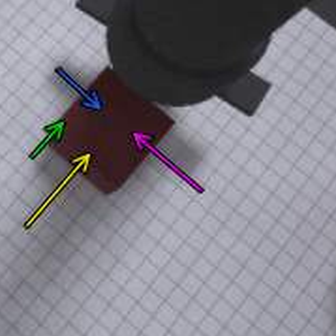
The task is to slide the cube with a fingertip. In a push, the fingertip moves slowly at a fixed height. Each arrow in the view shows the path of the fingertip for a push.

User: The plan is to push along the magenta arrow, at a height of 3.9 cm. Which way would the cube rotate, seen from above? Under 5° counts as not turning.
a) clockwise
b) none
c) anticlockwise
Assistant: c
